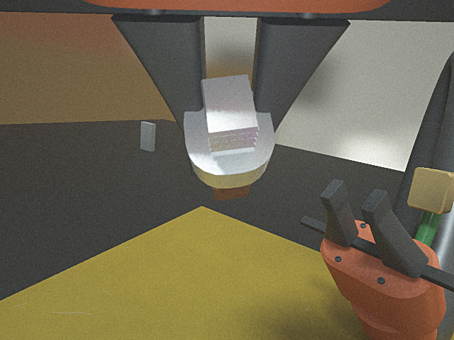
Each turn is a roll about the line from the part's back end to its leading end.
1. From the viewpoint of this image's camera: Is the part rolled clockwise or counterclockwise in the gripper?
counterclockwise
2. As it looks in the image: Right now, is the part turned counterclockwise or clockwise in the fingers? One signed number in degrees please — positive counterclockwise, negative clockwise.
9.2
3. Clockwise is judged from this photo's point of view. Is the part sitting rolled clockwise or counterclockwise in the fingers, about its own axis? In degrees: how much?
counterclockwise, 9.2°
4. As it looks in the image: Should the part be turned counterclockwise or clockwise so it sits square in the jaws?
clockwise
